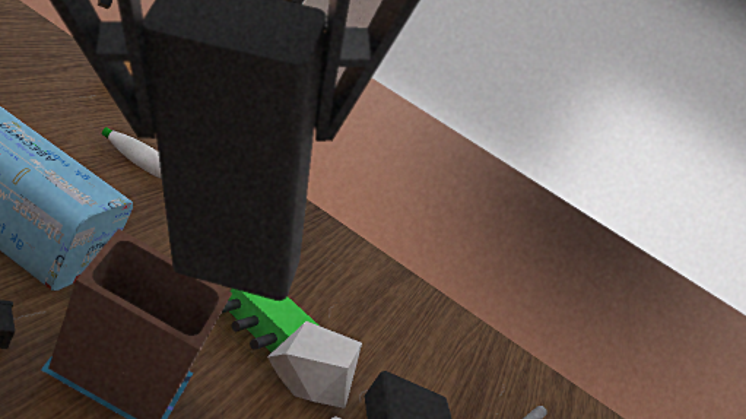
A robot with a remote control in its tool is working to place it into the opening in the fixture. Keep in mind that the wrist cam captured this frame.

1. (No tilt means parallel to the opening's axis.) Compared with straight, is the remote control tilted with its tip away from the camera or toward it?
It's tilted with its tip away from the camera.

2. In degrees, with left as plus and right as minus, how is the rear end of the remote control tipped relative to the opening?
+16°

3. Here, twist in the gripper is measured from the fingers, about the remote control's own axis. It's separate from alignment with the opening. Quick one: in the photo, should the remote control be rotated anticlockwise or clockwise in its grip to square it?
It should be rotated anticlockwise in its grip.

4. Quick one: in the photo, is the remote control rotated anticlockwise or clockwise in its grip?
It's rotated clockwise in its grip.

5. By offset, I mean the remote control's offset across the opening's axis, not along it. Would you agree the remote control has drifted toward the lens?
Yes

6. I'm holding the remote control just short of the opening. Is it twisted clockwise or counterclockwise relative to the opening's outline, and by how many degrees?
Counterclockwise, 6 degrees.

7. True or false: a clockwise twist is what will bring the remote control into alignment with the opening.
True

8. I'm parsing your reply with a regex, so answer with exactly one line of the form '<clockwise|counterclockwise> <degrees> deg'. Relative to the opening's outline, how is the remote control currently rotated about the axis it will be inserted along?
counterclockwise 6 deg

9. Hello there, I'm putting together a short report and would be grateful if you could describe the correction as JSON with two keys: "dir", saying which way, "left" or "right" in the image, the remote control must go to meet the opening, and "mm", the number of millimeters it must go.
{"dir": "left", "mm": 18.5}

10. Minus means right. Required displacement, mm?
18.5 mm

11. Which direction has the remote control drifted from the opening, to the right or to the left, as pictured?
It has drifted to the right.
